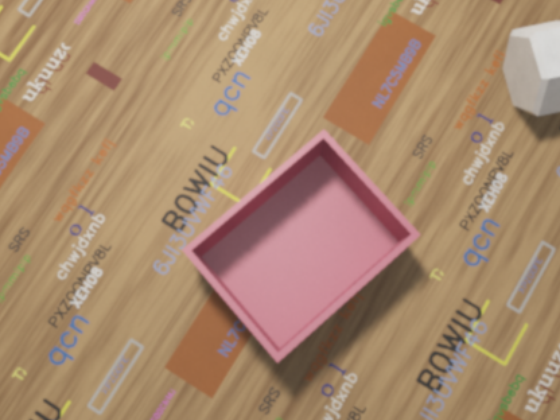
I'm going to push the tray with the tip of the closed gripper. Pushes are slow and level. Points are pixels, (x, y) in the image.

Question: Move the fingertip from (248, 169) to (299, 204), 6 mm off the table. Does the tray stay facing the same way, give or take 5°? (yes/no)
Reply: no

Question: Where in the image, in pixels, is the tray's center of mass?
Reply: (300, 247)

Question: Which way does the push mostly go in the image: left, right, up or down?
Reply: right
